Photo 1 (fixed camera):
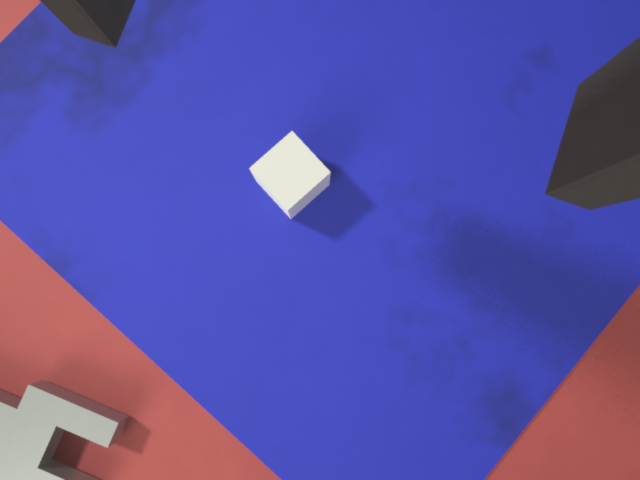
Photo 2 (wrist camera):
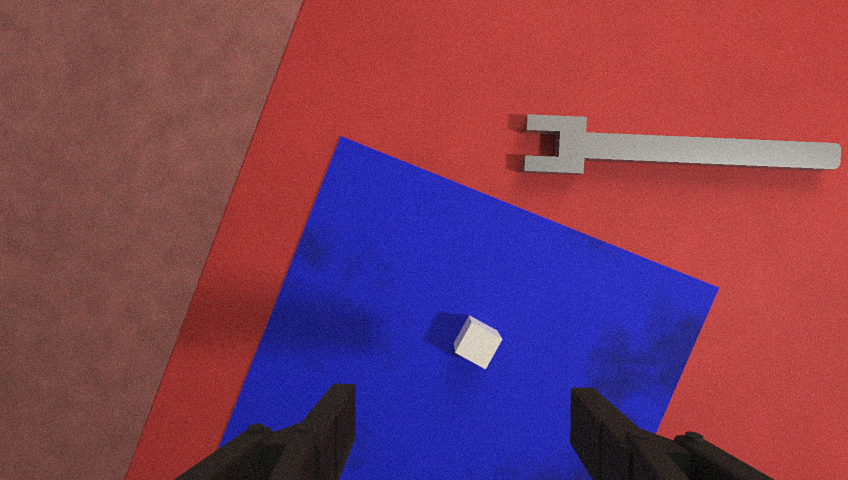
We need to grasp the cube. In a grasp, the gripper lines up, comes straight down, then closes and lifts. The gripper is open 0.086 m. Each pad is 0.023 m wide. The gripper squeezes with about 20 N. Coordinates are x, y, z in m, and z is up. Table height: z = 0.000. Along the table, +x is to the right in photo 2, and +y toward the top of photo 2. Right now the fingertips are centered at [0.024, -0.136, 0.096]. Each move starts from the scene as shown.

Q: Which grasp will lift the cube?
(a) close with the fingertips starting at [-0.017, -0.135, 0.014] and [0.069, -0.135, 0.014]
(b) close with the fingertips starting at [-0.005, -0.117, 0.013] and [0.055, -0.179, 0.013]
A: (a)
